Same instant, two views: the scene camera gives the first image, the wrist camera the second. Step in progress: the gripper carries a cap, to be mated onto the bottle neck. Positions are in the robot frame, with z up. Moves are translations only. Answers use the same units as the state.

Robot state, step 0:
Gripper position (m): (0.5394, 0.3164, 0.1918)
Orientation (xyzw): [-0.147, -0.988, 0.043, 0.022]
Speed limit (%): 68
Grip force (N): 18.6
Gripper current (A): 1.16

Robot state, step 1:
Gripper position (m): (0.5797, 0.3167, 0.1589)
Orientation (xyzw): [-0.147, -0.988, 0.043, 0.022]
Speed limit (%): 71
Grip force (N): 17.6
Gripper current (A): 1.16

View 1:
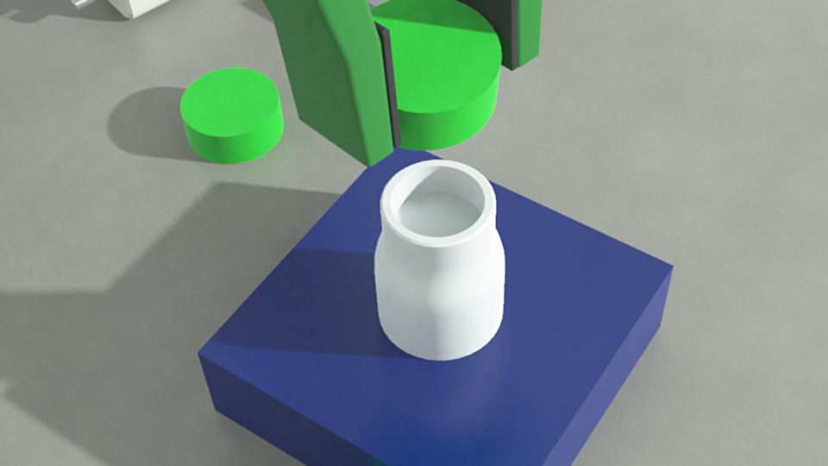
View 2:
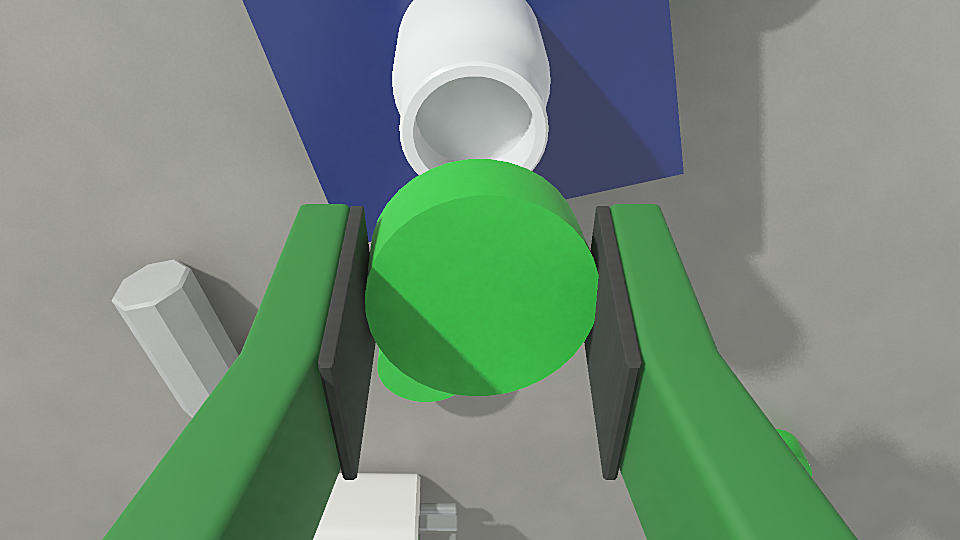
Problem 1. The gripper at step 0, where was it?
(0.5394, 0.3164, 0.1918)
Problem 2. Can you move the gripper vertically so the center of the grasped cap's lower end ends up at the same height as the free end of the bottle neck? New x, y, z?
(0.5797, 0.3167, 0.1258)
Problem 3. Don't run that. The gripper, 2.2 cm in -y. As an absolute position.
(0.5797, 0.2947, 0.1589)
